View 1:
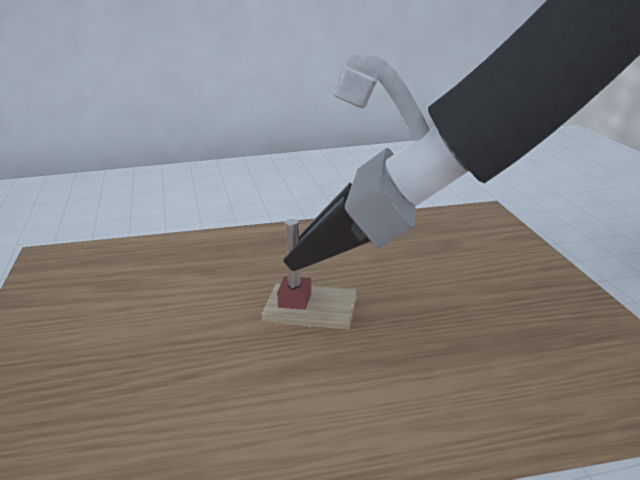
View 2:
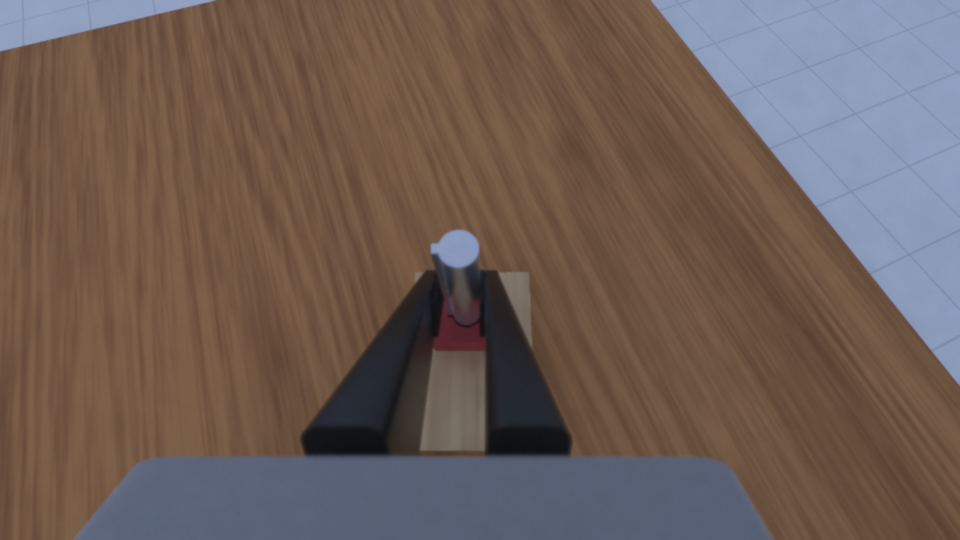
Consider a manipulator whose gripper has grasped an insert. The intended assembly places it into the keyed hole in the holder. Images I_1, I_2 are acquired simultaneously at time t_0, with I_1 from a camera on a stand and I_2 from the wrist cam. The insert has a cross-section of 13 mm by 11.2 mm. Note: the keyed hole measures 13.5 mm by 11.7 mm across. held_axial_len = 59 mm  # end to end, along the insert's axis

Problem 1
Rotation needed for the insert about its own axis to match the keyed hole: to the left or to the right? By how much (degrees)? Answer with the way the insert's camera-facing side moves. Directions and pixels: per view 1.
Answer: 0 degrees
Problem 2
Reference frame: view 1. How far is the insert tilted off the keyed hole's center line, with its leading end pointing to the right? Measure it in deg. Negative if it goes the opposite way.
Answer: 0
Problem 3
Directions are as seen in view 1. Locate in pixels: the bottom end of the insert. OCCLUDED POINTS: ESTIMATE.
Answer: (294, 283)
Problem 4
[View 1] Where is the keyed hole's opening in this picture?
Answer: (294, 284)
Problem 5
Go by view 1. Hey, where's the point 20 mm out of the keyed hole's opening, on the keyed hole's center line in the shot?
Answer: (293, 264)
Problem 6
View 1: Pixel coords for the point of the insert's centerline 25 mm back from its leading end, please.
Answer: (293, 258)
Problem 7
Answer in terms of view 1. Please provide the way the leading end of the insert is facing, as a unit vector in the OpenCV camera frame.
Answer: [0.02, 0.89, 0.45]
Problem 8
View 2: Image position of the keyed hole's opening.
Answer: (467, 312)
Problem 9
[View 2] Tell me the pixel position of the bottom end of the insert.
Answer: (466, 311)
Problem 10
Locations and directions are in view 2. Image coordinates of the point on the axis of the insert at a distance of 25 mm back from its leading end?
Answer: (464, 290)
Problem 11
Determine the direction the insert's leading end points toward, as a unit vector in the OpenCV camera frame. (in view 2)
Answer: [0.00, 0.39, 0.92]
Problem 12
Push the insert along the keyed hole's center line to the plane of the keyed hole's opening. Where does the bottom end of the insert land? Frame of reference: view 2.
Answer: (466, 312)
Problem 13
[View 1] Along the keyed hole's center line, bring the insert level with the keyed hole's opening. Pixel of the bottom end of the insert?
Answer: (294, 284)
